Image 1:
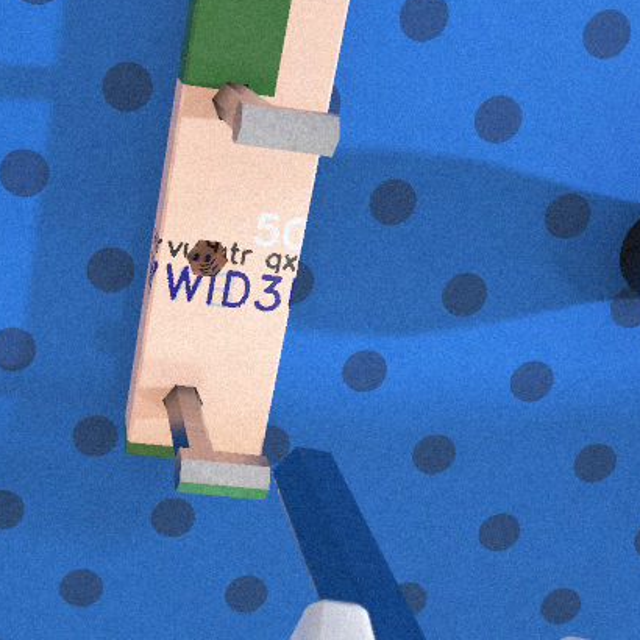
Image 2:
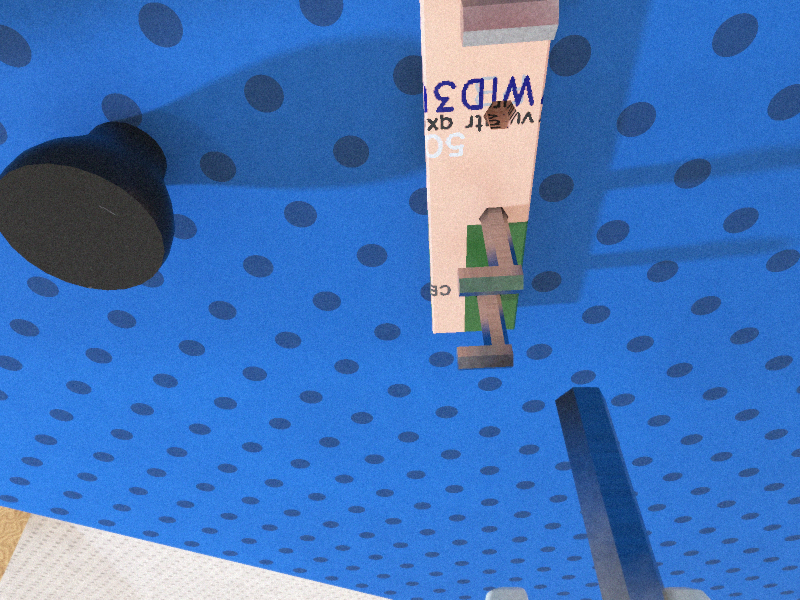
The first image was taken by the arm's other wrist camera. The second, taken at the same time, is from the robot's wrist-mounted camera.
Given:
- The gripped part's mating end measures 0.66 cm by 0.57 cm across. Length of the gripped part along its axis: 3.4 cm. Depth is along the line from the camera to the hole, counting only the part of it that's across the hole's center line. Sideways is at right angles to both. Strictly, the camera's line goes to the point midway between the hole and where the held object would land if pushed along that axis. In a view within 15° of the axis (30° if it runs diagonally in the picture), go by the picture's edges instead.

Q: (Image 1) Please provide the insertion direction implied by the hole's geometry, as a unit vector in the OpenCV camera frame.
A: [-0.07, -0.23, 0.97]
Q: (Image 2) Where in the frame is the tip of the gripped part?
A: (579, 397)
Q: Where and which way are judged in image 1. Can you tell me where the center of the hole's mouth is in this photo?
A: (207, 258)
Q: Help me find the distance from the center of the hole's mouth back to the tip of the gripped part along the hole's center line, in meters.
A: 0.071 m
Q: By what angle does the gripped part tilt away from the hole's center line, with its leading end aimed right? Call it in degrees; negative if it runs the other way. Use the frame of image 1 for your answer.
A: 0
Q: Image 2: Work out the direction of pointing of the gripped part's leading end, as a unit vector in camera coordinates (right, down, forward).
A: [0.00, -0.73, 0.69]
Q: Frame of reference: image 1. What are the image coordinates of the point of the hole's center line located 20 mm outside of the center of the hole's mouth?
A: (225, 300)
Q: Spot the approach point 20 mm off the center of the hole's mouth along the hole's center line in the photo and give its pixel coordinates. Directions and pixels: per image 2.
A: (514, 166)
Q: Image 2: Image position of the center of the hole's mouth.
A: (500, 115)
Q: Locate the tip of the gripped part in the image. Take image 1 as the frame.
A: (304, 474)
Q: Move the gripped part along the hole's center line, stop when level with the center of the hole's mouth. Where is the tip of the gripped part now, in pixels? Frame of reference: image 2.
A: (504, 125)
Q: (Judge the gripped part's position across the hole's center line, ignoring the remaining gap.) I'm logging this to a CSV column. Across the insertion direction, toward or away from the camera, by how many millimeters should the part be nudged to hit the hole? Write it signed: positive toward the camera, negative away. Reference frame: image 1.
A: -2
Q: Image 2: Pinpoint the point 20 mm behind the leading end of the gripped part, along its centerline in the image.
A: (623, 557)
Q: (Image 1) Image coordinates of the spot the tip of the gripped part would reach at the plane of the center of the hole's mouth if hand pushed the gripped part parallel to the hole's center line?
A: (204, 244)
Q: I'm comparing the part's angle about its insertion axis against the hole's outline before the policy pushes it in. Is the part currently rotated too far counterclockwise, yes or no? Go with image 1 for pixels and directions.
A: No.
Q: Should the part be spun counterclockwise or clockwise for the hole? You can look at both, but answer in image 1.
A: Counterclockwise
